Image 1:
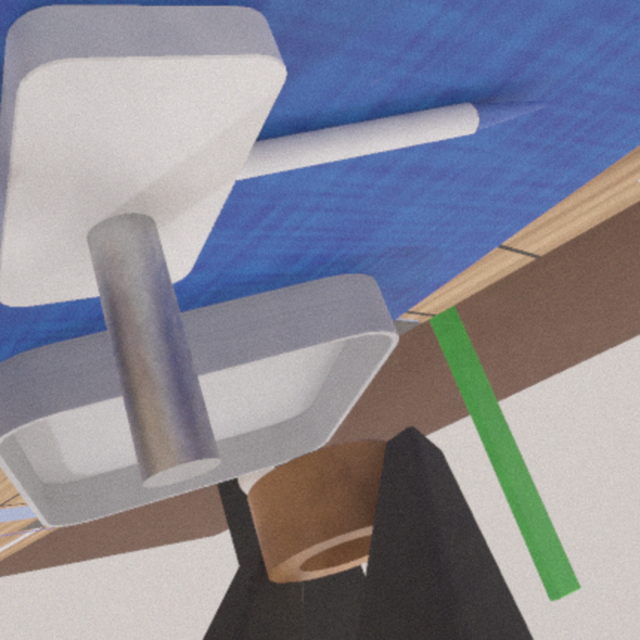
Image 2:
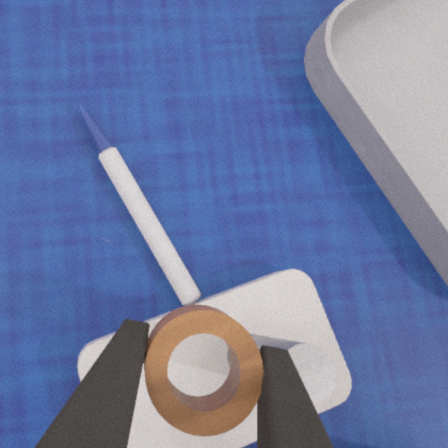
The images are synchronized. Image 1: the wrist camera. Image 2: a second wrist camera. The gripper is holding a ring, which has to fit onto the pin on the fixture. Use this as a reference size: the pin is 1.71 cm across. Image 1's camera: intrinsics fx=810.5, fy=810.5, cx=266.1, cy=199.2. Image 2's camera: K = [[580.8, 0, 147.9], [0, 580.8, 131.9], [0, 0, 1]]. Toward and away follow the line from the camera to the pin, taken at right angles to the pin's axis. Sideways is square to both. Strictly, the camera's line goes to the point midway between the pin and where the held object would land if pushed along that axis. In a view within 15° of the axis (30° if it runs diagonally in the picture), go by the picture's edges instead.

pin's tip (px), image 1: [182, 473]
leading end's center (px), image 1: [321, 473]
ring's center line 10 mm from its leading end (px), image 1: [339, 528]
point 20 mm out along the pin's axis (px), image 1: [207, 572]
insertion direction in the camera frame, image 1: [-0.30, -0.84, 0.46]
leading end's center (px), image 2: [197, 360]
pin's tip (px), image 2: [307, 374]
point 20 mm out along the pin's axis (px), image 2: [337, 384]
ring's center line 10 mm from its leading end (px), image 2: [202, 368]
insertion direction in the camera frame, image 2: [-0.12, 0.28, 0.95]
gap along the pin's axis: 12 mm
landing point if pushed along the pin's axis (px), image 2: [188, 356]
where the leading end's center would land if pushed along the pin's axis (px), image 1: [300, 408]

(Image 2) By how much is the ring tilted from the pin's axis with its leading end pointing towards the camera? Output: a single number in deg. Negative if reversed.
-3

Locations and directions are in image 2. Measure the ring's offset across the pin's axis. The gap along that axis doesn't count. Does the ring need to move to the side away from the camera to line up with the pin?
Yes

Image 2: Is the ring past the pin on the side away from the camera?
No

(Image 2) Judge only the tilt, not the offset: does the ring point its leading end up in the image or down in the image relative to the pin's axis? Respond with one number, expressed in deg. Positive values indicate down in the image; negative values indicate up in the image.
-7

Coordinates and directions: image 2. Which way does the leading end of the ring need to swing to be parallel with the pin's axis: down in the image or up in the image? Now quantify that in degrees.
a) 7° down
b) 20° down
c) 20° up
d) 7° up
a

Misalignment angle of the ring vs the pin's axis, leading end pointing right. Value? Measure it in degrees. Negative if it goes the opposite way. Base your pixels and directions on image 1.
+1
